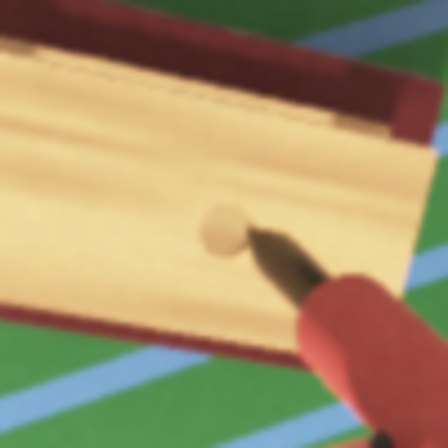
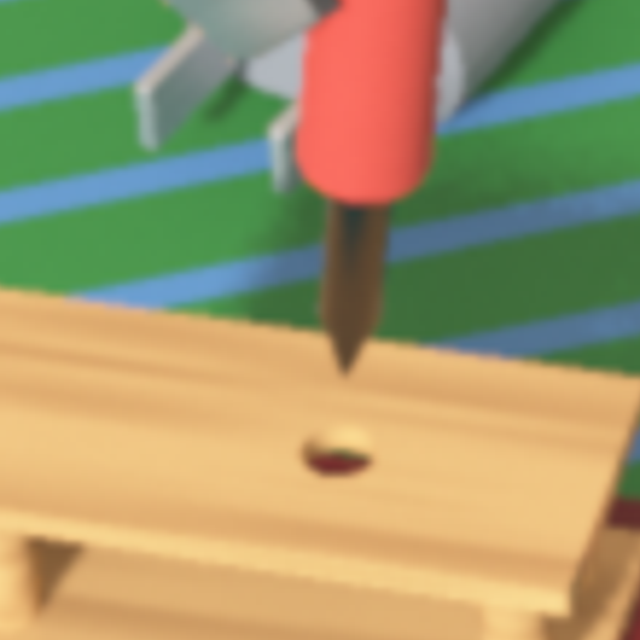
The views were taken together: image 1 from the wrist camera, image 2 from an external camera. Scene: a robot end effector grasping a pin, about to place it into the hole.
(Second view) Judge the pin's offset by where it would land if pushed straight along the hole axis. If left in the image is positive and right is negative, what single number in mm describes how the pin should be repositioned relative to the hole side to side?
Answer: +0.8 mm
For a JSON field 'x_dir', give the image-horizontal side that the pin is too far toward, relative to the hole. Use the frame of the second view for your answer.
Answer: right
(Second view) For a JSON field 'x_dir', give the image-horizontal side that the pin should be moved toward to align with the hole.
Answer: left
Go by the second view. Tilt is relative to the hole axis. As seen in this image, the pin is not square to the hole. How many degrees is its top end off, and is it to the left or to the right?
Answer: 6 degrees, to the right
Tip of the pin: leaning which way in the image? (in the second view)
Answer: Left
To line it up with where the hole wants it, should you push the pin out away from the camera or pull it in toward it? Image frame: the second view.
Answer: Pull in
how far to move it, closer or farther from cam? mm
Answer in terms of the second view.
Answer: closer, 1.4 mm
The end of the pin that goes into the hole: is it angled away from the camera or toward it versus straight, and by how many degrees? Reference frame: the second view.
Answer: Away from the camera, 9°
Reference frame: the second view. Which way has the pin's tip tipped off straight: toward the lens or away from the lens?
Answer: Away from the lens, by 9°.
